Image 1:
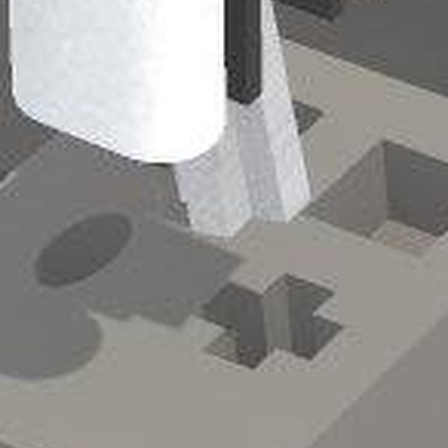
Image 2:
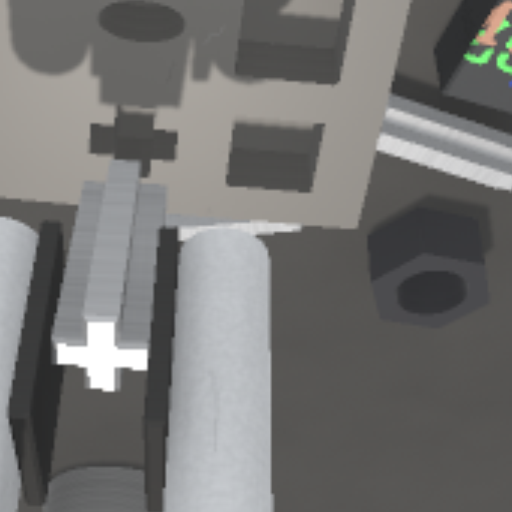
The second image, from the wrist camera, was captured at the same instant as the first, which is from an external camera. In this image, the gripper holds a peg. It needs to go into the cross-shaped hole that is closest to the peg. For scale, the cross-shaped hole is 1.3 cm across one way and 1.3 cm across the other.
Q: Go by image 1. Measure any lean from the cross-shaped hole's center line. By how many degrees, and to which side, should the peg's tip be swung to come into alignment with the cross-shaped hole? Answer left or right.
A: 5 degrees, left
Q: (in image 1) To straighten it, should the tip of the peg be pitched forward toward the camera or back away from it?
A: The tip should be pitched back away from the camera.
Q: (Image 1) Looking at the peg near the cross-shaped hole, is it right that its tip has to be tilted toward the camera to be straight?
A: No
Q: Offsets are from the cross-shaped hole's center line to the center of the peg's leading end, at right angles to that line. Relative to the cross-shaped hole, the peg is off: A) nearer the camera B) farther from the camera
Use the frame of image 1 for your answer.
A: B
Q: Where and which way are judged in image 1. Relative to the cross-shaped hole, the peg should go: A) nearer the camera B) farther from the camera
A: A
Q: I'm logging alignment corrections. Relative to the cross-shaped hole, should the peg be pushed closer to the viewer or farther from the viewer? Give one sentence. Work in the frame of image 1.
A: It should be pushed closer to the viewer.
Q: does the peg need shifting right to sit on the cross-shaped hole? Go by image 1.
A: yes
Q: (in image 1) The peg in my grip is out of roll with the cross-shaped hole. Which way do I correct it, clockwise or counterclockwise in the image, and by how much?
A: Clockwise, by 3°.
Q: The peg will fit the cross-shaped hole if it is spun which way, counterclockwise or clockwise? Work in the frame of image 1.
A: clockwise
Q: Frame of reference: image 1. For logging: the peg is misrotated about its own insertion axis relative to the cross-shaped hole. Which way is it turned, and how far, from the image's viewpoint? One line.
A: counterclockwise 3 degrees
